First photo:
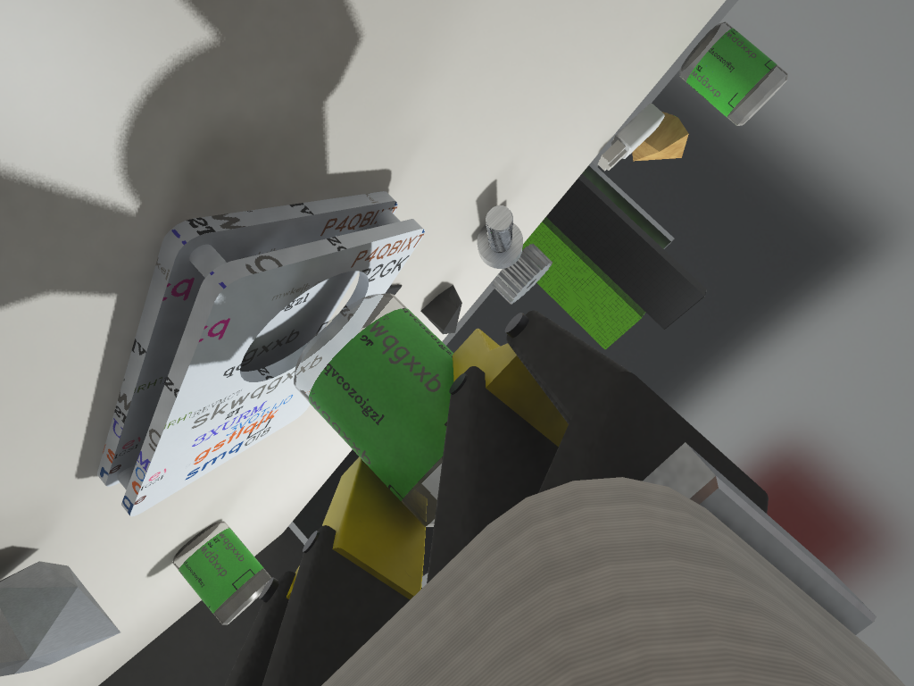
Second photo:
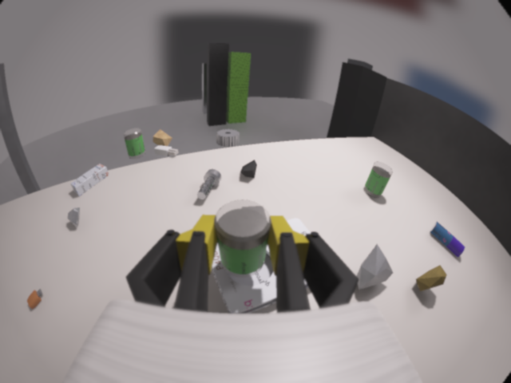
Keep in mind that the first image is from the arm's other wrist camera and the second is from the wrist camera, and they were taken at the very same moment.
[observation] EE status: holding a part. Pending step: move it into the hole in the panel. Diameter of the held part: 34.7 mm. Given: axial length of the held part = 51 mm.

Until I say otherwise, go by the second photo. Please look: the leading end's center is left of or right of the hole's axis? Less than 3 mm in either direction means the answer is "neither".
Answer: Left
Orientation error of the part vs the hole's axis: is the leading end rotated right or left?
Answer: Right
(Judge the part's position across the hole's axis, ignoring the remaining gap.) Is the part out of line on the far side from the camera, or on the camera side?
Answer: On the camera side, 2.9 mm.
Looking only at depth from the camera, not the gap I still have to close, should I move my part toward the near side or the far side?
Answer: Toward the far side.
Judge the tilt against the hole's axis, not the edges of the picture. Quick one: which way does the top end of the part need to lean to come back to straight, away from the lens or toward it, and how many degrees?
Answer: Away from the lens, 2°
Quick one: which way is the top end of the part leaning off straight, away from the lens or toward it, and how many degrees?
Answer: Toward the lens, 2°
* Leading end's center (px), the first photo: (343, 337)
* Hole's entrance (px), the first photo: (309, 328)
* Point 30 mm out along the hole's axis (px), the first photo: (383, 408)
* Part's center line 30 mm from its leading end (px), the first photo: (422, 419)
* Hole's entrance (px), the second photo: (249, 263)
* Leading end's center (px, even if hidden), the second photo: (242, 259)
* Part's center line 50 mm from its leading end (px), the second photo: (242, 217)
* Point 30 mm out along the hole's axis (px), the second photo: (252, 242)
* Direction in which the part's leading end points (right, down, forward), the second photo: [-0.03, 0.76, 0.65]
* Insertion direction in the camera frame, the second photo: [-0.07, 0.78, 0.62]
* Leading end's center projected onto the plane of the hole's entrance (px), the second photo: (242, 265)
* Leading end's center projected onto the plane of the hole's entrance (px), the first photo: (319, 311)
